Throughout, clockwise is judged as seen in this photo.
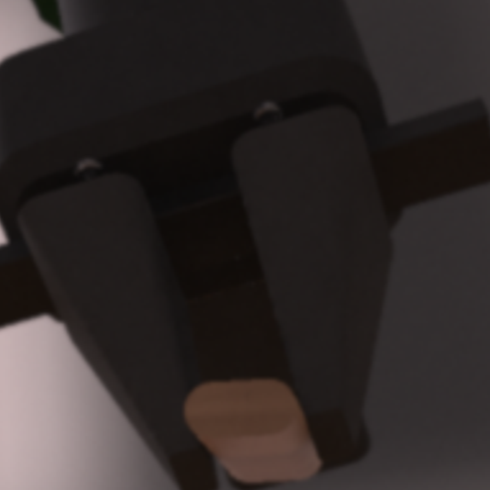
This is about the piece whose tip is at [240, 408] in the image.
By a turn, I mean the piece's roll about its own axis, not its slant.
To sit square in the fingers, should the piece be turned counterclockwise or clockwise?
Counterclockwise
